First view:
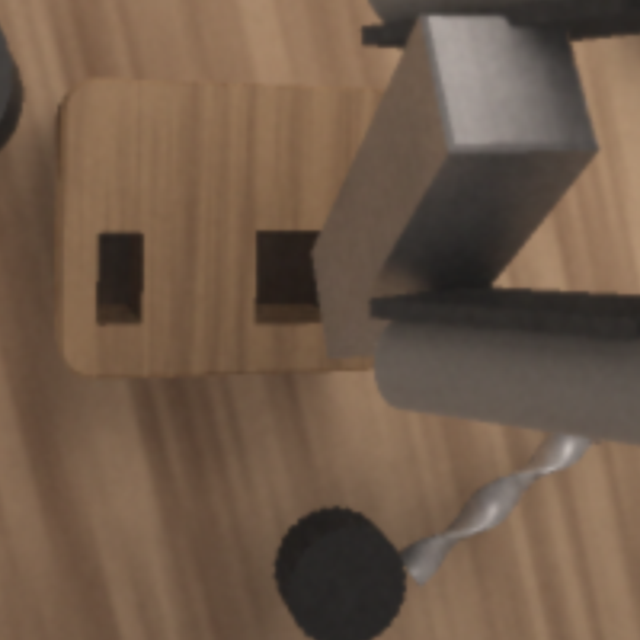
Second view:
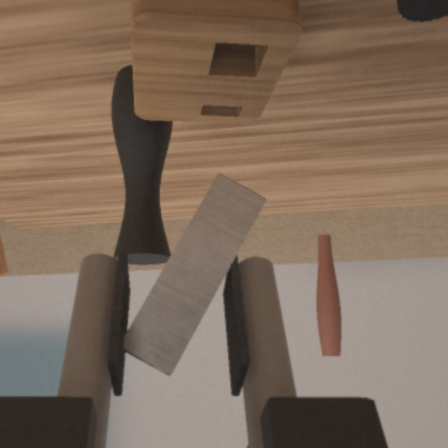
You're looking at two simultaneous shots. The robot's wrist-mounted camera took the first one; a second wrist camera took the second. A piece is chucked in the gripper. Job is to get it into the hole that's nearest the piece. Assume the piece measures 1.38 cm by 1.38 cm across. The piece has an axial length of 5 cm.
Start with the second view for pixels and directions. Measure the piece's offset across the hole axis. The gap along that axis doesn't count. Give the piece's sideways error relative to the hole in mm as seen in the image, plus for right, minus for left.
-1 mm
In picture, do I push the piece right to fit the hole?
Yes
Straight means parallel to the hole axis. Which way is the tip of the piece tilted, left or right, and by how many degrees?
Right, 29 degrees
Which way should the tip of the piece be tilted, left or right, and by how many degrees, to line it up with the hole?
Left, 29 degrees
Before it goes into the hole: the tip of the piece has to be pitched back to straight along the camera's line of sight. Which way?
Toward the lens
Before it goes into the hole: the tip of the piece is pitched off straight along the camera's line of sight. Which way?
Away from the lens
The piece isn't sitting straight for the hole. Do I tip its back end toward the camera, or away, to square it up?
Away
